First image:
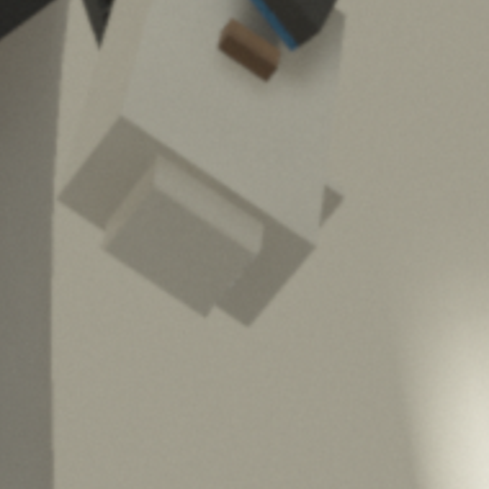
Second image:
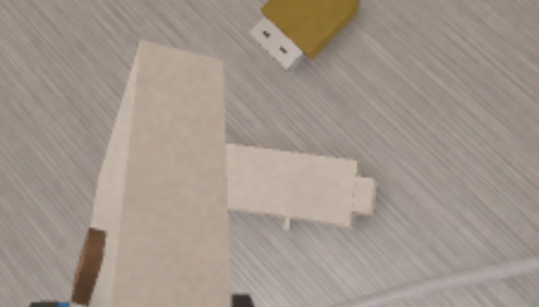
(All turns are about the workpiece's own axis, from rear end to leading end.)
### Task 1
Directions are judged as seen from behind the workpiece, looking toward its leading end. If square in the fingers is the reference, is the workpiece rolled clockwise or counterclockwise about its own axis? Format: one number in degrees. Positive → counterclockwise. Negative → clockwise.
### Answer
-17

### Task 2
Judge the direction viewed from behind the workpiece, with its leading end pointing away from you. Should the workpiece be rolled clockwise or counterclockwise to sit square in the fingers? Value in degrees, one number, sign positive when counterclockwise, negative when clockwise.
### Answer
17
